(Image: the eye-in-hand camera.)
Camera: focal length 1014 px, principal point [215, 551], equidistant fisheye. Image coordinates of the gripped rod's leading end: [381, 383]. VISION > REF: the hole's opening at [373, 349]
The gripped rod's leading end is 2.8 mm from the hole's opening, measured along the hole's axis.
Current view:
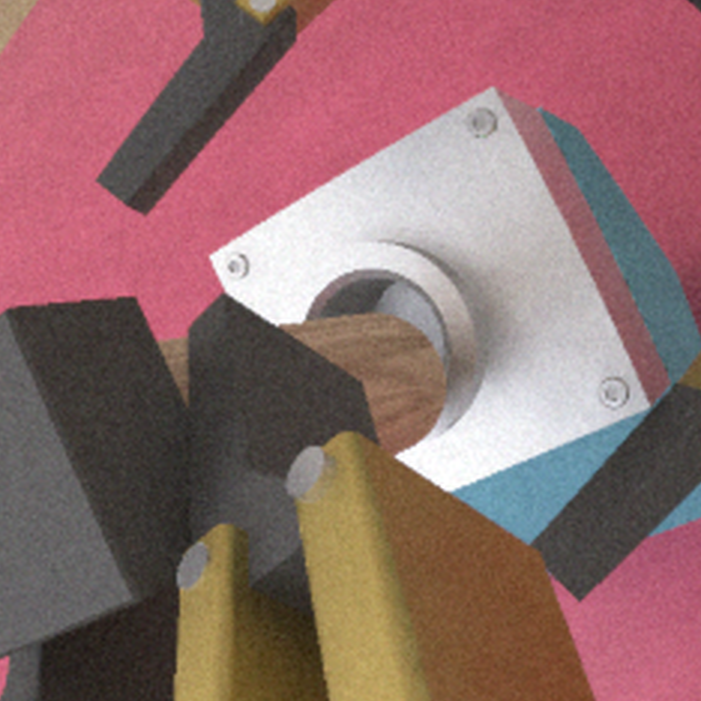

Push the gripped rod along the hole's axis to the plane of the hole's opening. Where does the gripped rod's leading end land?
[386, 381]
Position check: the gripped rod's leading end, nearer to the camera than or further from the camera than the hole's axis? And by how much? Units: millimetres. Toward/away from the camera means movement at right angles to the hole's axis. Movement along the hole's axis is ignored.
1 mm nearer
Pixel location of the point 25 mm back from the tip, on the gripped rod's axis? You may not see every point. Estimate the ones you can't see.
[331, 398]
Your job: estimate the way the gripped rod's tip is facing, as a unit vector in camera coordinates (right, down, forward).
[0.50, -0.25, 0.83]
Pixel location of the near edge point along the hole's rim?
[437, 329]
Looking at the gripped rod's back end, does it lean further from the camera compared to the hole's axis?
no
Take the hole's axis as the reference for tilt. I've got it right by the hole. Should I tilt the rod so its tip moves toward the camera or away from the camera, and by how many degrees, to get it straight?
Tip toward the camera, 1.8°
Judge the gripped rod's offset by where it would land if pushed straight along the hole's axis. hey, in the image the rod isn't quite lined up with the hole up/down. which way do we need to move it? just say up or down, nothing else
up
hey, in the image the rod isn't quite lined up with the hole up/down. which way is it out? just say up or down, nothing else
down
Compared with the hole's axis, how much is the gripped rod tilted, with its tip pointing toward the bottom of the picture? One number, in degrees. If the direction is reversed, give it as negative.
+1.1
